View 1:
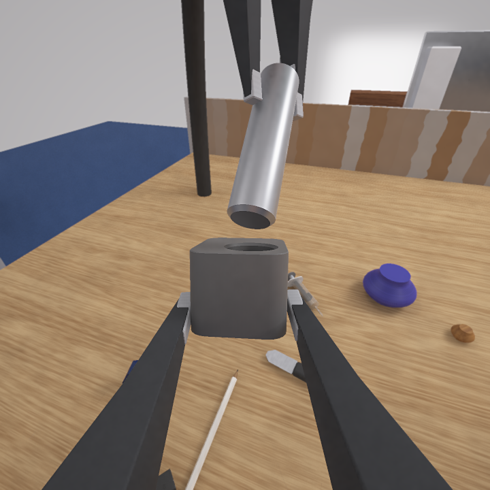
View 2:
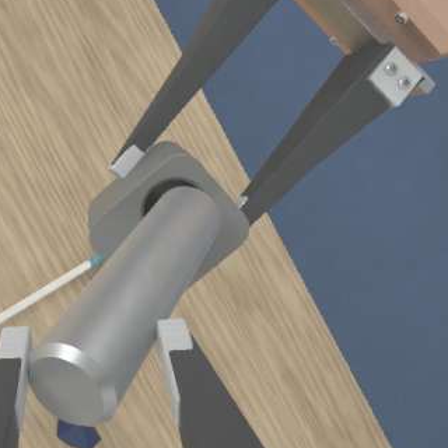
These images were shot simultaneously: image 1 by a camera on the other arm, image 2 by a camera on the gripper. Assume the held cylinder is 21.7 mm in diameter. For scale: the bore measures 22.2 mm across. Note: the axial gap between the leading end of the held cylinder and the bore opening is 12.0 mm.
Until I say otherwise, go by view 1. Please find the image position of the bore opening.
(251, 246)
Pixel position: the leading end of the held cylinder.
(250, 220)
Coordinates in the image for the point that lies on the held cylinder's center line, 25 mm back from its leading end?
(260, 173)
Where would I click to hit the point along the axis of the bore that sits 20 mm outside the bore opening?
(251, 202)
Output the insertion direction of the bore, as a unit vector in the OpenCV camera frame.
[-0.01, 0.99, 0.12]
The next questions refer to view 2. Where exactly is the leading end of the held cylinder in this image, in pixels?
(189, 214)
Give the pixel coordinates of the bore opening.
(175, 211)
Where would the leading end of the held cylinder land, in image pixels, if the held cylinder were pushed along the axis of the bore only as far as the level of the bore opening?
(183, 205)
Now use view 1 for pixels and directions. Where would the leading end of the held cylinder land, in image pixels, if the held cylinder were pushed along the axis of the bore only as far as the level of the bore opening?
(249, 247)
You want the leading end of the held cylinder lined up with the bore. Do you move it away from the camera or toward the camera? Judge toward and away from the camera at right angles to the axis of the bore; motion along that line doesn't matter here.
away
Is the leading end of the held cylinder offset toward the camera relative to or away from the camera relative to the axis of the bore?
toward
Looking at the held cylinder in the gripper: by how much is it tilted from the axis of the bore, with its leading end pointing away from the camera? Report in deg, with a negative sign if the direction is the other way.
-28
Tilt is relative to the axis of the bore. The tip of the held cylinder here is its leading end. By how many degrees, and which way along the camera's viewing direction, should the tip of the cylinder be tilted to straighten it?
28° away from the camera
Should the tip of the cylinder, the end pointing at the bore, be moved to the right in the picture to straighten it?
Yes
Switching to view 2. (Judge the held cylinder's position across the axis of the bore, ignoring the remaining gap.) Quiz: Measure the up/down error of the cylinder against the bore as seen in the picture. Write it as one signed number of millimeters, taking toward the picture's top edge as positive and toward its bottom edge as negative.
+2.1 mm
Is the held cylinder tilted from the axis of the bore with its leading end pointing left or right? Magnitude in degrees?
right, 27 deg
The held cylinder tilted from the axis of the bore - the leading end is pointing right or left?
right
